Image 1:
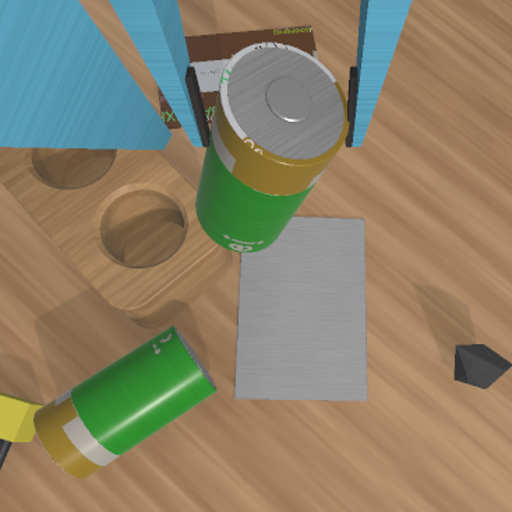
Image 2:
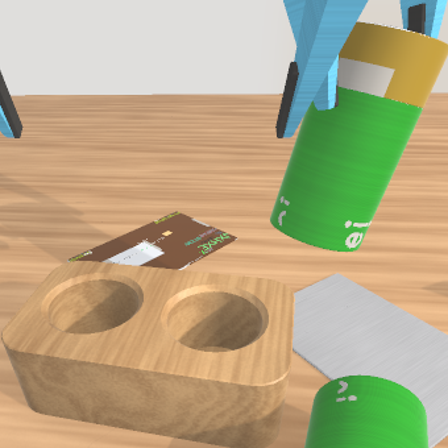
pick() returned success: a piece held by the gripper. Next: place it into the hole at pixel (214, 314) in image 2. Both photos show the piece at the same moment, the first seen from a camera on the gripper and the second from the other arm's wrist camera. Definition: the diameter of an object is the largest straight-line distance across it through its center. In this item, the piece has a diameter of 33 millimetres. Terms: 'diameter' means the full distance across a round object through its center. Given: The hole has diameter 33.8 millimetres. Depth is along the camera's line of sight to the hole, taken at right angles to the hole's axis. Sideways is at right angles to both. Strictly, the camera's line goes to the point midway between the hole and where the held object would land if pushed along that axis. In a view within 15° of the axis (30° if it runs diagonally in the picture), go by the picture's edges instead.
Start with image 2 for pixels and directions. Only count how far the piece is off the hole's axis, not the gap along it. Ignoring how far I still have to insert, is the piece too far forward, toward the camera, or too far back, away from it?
It's too far back.
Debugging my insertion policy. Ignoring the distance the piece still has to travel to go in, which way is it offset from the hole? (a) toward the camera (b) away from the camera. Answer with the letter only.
b
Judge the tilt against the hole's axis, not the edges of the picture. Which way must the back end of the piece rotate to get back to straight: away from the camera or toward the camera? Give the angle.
Toward the camera, 10°
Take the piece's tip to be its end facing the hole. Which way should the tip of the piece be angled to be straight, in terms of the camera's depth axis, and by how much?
Away from the camera, 10°
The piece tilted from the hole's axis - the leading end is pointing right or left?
Left
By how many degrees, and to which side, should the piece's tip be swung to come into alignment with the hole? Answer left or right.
12 degrees, right
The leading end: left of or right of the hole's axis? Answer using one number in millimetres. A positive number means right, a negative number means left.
31.6
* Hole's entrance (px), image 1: (140, 224)
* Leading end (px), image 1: (241, 210)
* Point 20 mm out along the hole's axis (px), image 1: (123, 199)
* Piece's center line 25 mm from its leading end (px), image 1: (256, 176)
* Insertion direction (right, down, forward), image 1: [-0.07, 0.21, 0.97]
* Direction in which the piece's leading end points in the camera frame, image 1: [-0.34, 0.18, 0.92]
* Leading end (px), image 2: (313, 232)
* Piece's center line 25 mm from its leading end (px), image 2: (341, 161)
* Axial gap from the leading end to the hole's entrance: 19.6 mm
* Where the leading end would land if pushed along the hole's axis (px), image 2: (305, 278)
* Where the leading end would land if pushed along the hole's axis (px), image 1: (245, 233)
